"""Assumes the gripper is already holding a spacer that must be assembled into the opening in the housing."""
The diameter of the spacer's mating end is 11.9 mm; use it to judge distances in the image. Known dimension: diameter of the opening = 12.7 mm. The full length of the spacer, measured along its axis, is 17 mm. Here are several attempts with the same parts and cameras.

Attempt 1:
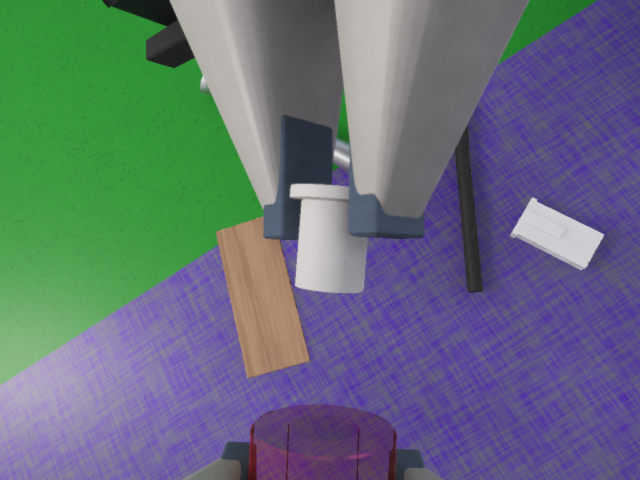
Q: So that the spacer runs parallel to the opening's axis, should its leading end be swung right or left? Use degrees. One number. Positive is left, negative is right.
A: -3

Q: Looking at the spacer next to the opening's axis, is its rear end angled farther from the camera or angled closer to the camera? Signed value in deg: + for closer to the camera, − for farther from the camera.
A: 2

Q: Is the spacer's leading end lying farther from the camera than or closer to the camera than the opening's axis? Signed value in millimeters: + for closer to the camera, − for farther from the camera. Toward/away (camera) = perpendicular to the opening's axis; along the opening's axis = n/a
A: 1.7

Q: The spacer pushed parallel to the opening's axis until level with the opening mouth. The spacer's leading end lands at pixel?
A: [324, 430]

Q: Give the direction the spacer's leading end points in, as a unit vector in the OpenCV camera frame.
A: [-0.08, 1.00, 0.03]

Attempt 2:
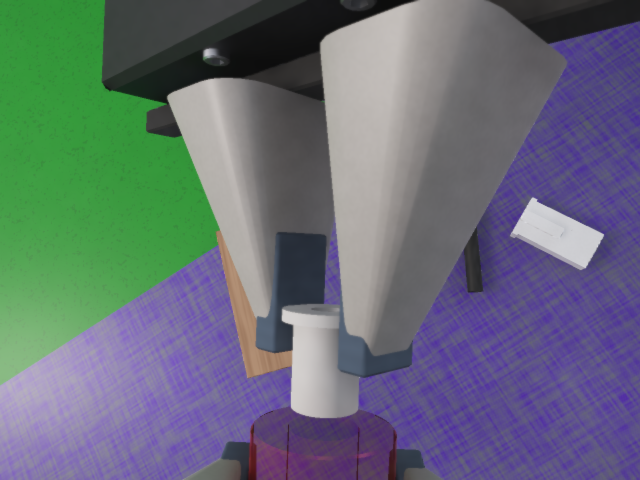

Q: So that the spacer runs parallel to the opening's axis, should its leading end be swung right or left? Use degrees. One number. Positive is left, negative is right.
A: 0

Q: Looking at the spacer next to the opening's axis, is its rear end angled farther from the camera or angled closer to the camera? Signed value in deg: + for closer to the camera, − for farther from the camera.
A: 0

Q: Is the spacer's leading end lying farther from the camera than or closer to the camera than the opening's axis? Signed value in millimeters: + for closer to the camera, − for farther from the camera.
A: 0.0

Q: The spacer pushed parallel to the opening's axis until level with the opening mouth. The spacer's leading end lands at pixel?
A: [323, 426]

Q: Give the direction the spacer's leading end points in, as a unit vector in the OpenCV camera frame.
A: [-0.04, 1.00, -0.01]

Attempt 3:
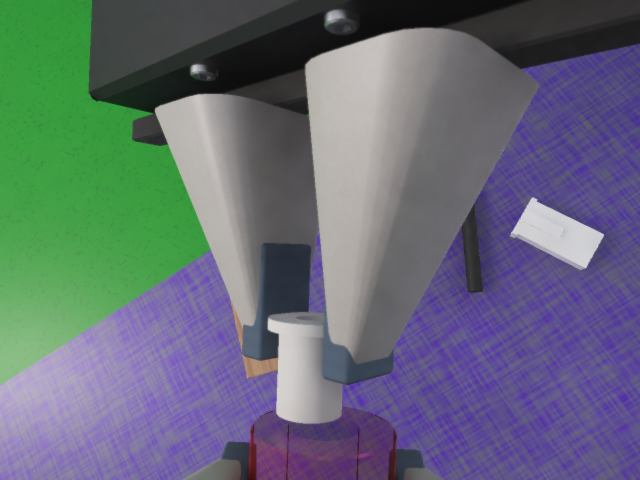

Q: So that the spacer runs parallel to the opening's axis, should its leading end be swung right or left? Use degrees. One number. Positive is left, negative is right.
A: 0

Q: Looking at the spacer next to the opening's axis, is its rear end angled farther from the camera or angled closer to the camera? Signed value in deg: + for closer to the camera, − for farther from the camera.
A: 0

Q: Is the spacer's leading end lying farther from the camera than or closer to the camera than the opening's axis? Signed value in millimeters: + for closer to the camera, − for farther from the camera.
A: -3.0

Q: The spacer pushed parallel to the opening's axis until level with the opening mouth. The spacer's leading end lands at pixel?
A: [308, 420]

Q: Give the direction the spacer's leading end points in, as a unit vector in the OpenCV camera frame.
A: [-0.04, 1.00, -0.01]

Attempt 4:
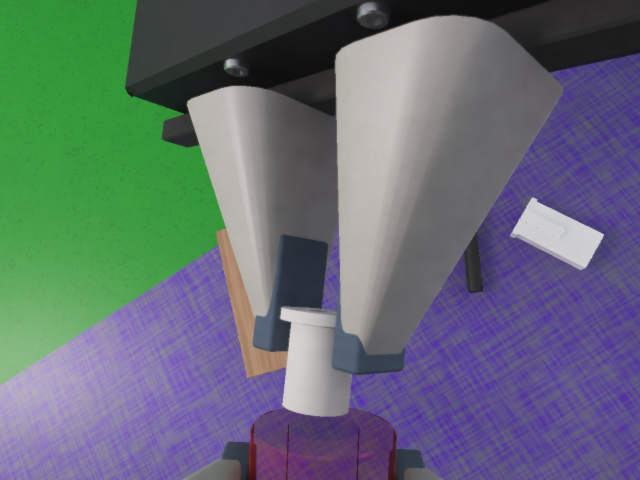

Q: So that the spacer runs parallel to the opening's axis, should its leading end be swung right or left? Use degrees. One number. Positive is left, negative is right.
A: -4

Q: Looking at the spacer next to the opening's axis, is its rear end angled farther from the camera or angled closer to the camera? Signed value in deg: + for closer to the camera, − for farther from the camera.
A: -4

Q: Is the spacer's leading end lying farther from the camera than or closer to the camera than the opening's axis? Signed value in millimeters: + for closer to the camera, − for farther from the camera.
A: -1.7

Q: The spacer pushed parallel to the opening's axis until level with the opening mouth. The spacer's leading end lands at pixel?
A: [314, 423]

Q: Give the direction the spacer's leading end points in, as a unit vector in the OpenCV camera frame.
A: [-0.10, 0.99, -0.08]
